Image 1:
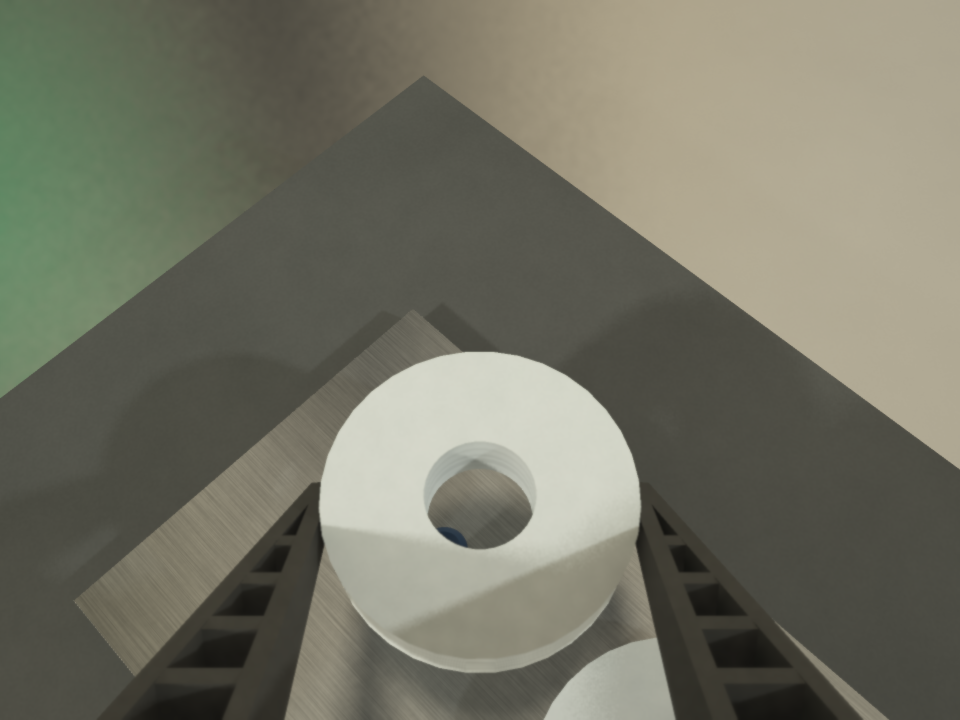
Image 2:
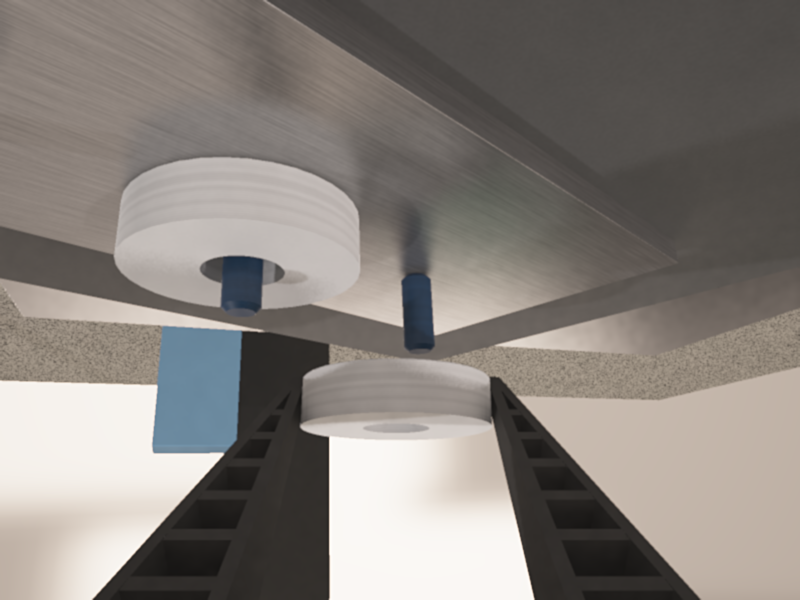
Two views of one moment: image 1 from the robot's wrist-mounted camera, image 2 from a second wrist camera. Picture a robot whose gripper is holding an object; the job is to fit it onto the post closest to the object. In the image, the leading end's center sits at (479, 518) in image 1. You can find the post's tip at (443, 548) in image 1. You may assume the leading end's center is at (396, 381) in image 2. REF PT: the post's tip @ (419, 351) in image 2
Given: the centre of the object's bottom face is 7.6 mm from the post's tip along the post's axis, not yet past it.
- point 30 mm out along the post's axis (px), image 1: (428, 488)
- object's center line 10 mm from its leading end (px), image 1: (479, 499)
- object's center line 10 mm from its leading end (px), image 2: (396, 417)
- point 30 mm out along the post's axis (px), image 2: (425, 463)
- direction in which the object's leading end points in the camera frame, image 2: [0.00, -0.94, 0.35]
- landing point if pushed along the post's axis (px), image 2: (395, 354)
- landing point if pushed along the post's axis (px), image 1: (481, 532)
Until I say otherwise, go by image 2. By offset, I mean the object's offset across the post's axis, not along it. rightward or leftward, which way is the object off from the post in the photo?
leftward
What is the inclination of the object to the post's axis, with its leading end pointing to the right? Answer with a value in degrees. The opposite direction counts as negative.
2.2
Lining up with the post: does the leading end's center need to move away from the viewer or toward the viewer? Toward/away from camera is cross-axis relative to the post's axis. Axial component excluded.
toward
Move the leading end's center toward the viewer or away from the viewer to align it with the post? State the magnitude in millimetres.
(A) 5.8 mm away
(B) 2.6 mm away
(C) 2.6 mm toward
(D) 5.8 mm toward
C
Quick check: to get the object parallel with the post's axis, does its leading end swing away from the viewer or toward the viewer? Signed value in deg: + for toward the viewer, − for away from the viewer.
1.2
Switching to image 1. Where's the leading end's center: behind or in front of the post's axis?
behind
